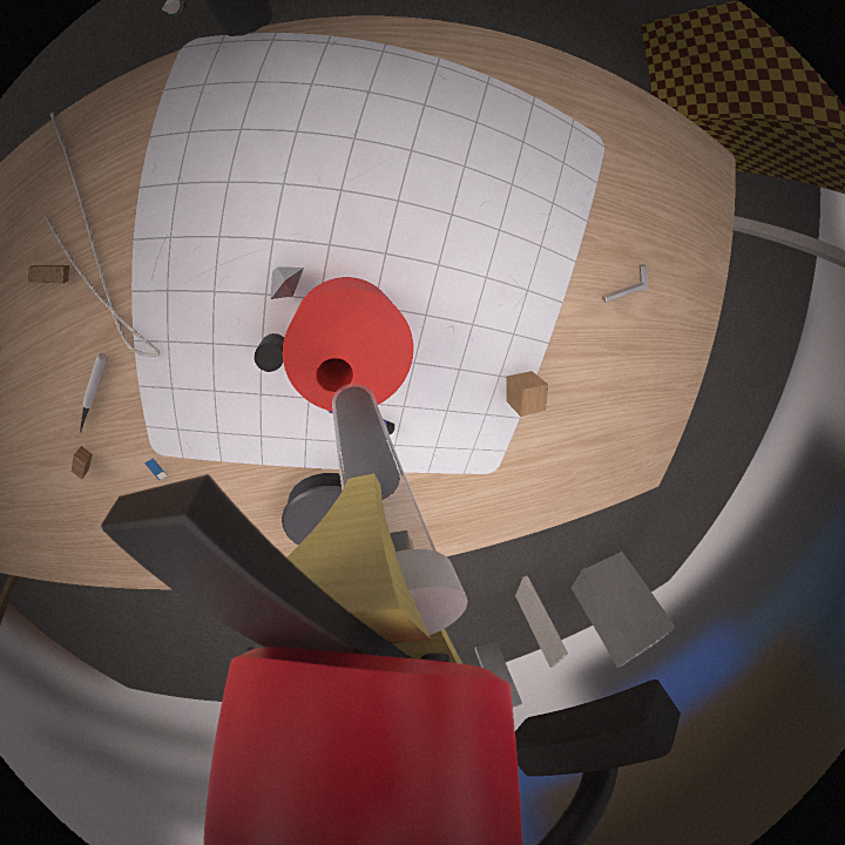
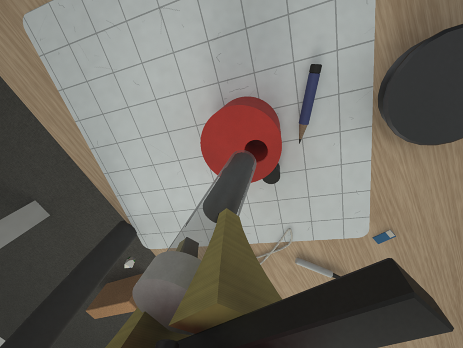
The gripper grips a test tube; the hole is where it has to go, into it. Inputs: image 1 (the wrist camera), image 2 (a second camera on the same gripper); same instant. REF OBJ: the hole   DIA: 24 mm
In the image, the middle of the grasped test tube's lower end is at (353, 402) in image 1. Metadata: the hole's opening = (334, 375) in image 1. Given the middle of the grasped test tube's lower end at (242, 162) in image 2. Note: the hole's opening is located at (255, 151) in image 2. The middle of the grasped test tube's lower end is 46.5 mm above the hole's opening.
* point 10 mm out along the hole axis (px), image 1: (335, 382)
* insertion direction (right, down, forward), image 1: [-0.24, -0.53, 0.82]
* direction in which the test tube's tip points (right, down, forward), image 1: [-0.27, -0.48, 0.84]
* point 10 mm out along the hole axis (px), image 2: (255, 154)
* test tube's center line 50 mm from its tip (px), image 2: (227, 193)
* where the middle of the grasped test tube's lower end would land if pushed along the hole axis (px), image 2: (248, 144)
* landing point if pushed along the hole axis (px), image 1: (349, 369)

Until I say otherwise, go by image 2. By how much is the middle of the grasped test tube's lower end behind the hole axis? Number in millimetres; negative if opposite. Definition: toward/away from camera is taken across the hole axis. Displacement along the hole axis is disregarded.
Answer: -5

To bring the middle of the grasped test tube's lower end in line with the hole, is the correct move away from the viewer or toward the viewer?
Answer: away

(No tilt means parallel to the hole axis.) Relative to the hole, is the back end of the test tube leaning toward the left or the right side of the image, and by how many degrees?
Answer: Toward the left side, 4 degrees

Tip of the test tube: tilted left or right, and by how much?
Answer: Right by 4°

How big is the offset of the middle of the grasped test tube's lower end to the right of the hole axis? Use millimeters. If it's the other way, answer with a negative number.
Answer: -9

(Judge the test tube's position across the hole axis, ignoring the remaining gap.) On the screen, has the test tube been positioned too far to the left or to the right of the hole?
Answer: It has been positioned too far to the left.
